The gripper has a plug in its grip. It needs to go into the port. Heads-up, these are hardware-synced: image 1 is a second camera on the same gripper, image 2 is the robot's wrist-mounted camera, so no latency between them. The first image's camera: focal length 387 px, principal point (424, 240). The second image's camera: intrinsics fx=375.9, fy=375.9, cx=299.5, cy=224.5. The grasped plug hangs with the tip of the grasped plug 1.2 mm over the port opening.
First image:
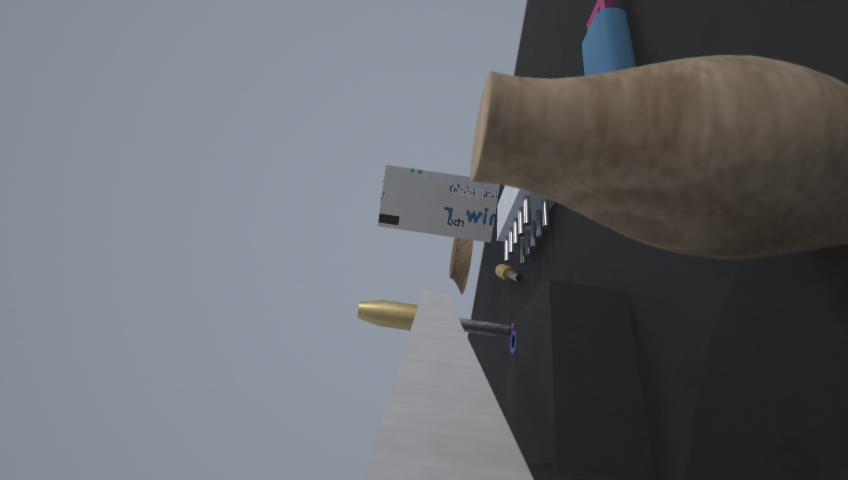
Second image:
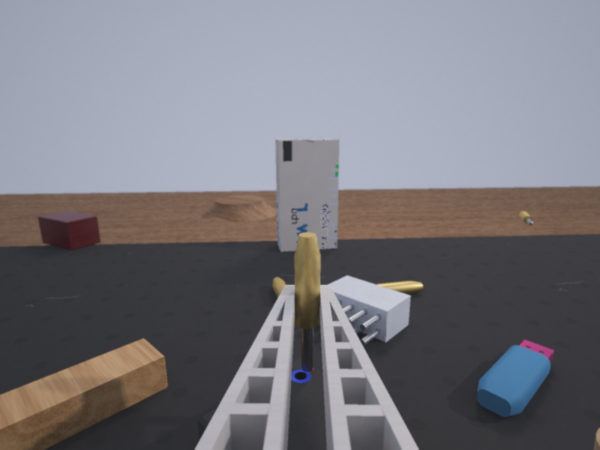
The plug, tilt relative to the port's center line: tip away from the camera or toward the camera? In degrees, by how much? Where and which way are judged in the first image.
0°
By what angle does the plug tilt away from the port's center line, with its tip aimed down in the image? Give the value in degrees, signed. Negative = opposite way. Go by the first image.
0
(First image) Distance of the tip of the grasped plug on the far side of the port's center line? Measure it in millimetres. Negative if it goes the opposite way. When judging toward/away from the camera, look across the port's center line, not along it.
1
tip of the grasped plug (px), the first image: (509, 331)
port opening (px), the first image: (513, 341)
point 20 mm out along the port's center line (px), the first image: (450, 332)
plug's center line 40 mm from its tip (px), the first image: (385, 313)
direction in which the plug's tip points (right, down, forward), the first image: [0.99, 0.14, 0.00]
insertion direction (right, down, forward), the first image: [0.99, 0.14, 0.00]
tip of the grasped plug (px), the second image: (307, 369)
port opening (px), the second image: (300, 375)
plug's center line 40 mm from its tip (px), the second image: (307, 259)
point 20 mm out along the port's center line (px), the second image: (300, 323)
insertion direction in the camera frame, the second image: [0.00, 0.97, 0.25]
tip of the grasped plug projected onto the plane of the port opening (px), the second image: (307, 372)
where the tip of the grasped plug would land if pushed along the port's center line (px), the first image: (513, 332)
